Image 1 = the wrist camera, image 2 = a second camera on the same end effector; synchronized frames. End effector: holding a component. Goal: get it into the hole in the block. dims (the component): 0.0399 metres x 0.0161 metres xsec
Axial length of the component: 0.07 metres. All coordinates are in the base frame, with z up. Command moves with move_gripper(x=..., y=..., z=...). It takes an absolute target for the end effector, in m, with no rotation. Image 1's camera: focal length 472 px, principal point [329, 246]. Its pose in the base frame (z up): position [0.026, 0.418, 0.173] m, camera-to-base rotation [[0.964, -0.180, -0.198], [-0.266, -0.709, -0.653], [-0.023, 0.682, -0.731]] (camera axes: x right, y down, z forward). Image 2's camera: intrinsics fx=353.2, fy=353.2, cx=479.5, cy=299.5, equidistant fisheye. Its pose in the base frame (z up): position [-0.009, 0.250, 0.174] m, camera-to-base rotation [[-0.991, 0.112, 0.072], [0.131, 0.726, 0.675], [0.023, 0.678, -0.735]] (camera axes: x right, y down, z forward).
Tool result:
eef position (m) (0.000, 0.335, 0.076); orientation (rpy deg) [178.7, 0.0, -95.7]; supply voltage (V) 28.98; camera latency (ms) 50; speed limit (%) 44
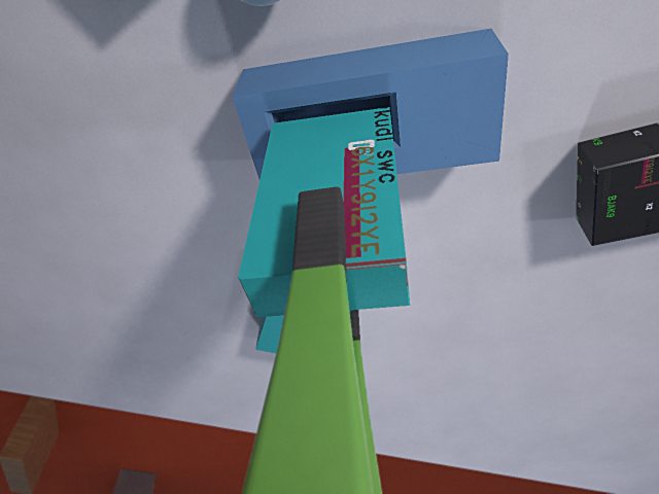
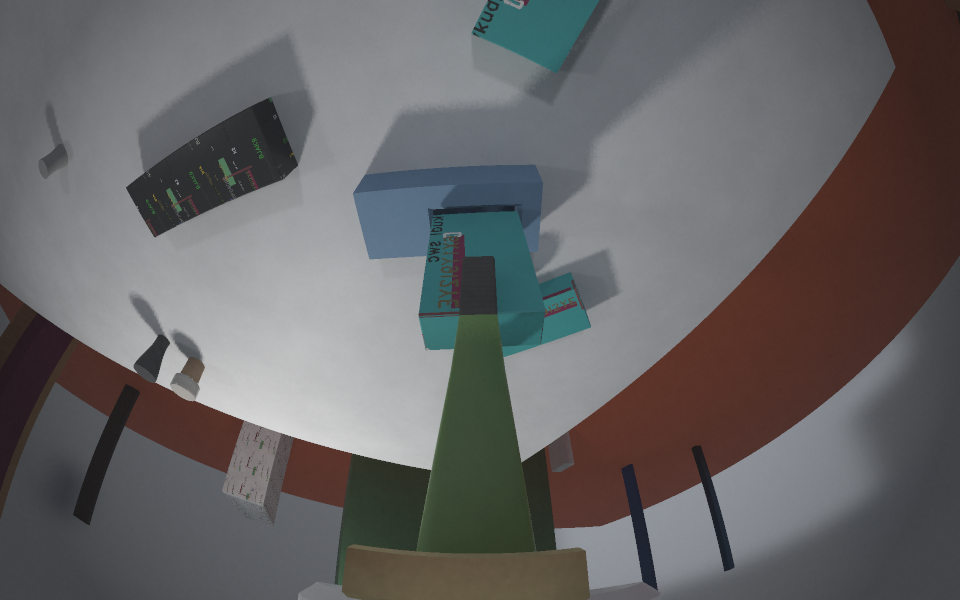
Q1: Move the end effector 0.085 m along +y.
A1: move_gripper(x=0.000, y=0.420, z=0.076)
